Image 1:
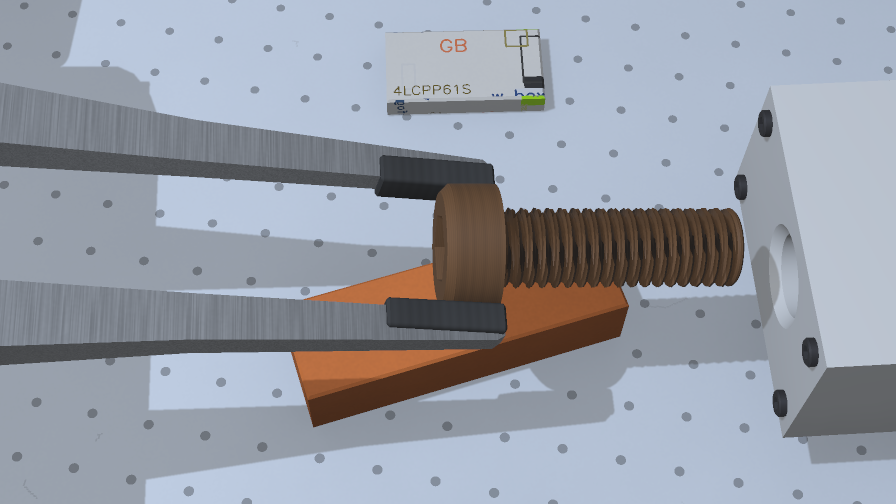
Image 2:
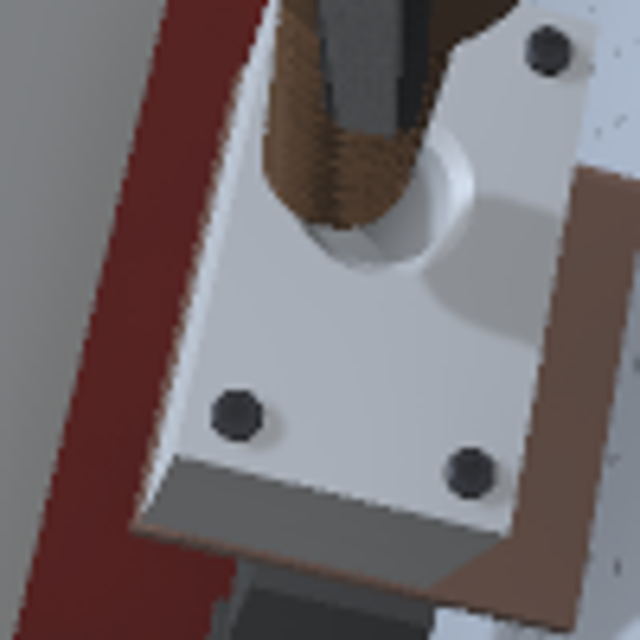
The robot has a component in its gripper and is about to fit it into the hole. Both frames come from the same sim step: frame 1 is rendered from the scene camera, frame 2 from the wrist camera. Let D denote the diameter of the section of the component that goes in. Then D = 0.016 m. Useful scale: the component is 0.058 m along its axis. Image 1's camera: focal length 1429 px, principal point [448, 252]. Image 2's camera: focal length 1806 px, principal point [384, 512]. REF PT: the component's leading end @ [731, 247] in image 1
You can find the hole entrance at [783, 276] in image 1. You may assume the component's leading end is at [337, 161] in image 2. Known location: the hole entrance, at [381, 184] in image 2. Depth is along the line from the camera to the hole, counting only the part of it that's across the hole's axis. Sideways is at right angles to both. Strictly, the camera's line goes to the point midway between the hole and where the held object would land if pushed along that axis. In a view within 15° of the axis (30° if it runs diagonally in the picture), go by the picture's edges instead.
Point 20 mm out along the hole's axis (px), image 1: [684, 281]
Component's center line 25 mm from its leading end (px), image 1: [608, 247]
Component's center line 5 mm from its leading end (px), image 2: [342, 140]
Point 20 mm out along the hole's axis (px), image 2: [425, 110]
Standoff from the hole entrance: 11.1 mm
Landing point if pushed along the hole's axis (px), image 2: [317, 200]
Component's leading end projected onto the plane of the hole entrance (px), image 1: [787, 244]
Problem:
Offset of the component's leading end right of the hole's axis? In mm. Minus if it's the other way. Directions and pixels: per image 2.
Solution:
-5.3
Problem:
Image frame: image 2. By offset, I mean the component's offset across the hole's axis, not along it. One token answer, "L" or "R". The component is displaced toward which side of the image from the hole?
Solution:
L
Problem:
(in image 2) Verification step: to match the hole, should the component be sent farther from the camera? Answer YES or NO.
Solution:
YES
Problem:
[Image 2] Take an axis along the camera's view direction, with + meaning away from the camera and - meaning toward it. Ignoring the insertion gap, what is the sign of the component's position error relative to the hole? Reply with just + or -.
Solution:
-
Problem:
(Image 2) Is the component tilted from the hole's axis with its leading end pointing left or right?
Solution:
Right
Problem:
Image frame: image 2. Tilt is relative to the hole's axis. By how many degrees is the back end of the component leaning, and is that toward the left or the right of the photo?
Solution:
6°, toward the left.
